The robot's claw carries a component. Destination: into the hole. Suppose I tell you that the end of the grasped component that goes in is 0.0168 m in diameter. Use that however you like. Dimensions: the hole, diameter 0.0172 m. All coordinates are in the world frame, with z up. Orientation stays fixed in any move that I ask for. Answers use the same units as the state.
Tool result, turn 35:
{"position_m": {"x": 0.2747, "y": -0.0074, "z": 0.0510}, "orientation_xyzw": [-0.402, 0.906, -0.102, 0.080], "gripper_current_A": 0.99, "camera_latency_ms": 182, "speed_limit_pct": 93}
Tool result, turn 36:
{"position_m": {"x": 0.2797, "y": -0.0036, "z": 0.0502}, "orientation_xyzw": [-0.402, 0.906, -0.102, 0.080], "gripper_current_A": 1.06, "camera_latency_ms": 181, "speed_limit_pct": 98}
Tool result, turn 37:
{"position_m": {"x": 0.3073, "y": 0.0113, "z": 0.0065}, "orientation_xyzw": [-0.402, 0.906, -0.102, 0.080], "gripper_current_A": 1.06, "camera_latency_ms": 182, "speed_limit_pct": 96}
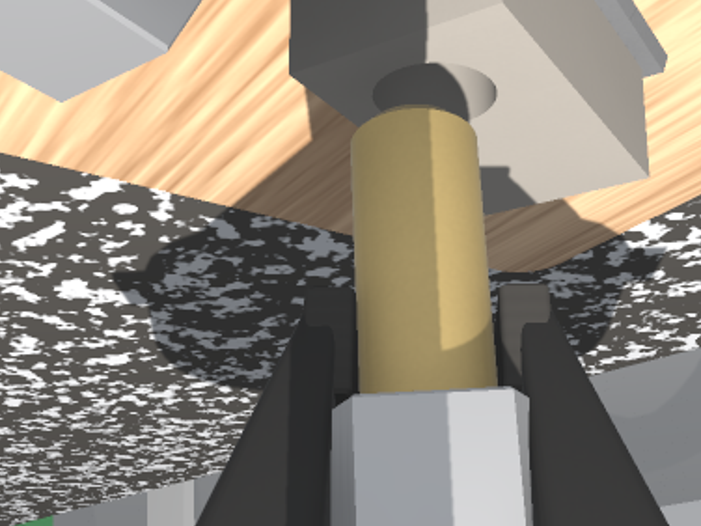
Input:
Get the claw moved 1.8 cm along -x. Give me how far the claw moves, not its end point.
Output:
{"x": -0.0180, "y": 0.0000, "z": 0.0000}
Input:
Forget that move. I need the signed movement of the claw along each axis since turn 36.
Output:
{"x": 0.0276, "y": 0.0149, "z": -0.0437}
